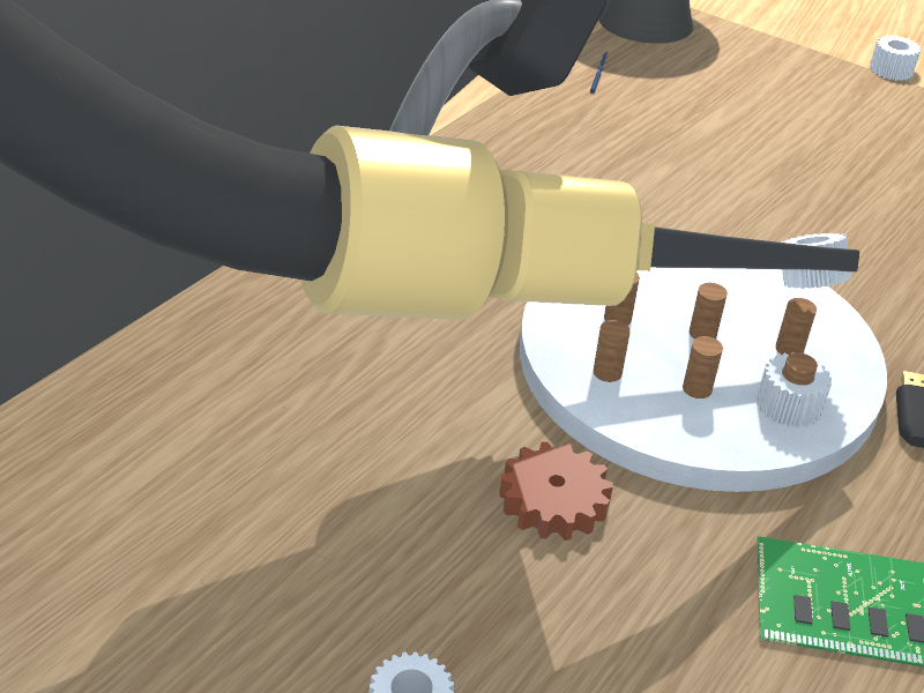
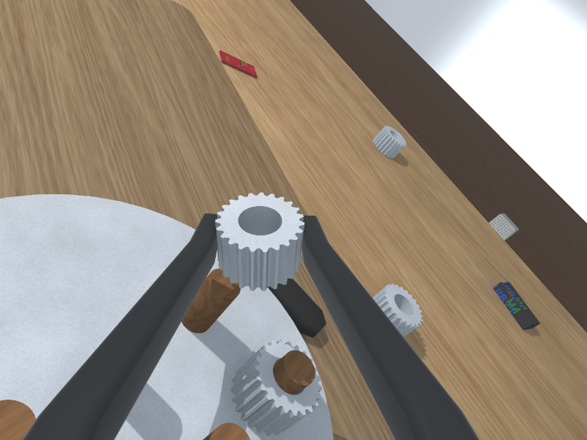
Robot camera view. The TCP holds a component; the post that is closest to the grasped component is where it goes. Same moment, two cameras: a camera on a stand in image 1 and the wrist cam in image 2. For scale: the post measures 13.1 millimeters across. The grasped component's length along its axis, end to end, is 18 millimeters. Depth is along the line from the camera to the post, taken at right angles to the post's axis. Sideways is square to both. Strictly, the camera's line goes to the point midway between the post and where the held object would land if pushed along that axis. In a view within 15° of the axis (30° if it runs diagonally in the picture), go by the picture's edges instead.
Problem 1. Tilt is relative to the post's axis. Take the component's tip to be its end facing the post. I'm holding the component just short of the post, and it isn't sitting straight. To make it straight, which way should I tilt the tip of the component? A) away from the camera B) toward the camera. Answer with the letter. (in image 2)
B
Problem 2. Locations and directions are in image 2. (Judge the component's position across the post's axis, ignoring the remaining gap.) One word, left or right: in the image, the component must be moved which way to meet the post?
left
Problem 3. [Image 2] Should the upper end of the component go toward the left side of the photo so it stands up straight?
No
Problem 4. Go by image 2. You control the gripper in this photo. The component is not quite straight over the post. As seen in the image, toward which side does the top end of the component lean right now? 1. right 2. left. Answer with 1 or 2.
2
